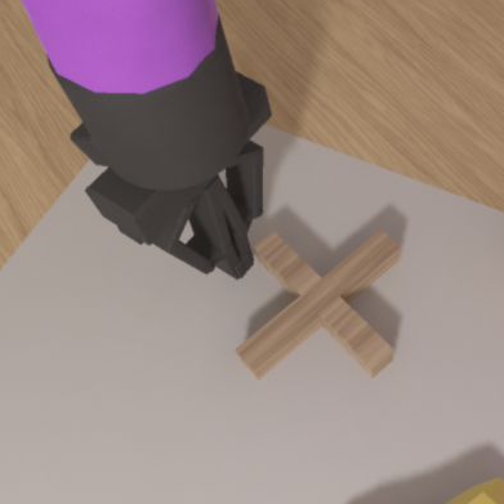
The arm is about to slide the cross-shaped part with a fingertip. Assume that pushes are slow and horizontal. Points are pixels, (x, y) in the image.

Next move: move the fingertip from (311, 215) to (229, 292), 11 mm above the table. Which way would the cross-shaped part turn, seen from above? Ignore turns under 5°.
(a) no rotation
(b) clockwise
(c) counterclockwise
c
